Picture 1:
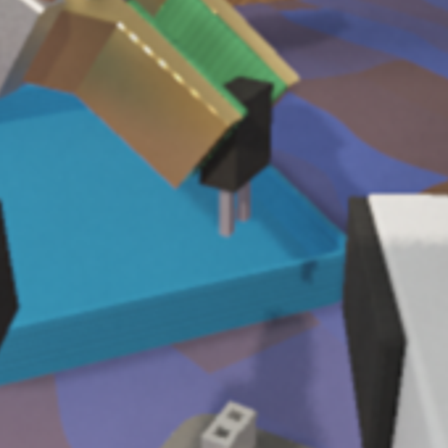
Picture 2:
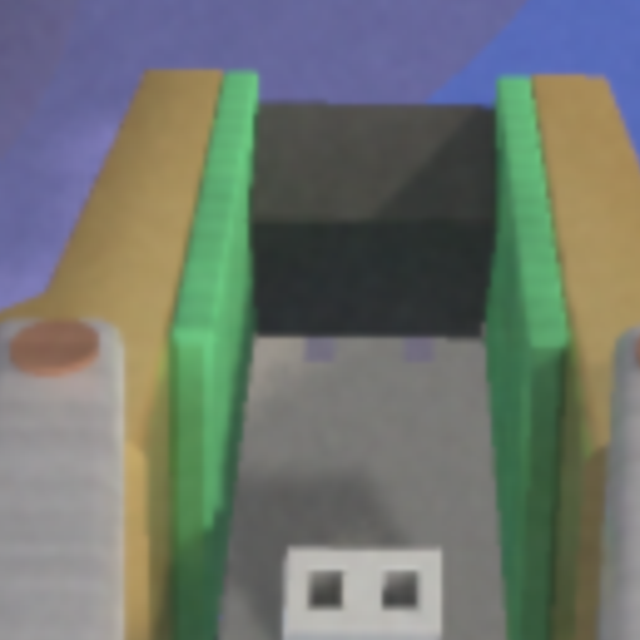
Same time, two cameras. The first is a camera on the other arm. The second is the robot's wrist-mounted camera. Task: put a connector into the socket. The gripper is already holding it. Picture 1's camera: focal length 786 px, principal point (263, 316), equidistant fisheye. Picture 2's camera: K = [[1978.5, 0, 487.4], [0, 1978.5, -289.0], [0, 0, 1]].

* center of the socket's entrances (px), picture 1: (229, 423)
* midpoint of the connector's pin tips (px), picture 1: (235, 225)
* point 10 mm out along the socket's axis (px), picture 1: (229, 397)
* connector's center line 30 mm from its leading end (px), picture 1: (237, 105)
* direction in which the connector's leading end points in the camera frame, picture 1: [-0.03, 0.81, 0.59]
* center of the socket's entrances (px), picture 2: (363, 588)
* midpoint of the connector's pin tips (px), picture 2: (369, 348)
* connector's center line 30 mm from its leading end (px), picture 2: (374, 185)
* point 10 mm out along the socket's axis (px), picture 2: (363, 559)
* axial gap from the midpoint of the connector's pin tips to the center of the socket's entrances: 64.3 mm
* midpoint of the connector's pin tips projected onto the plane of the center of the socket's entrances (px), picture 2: (363, 582)
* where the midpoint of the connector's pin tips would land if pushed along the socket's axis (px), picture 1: (231, 423)
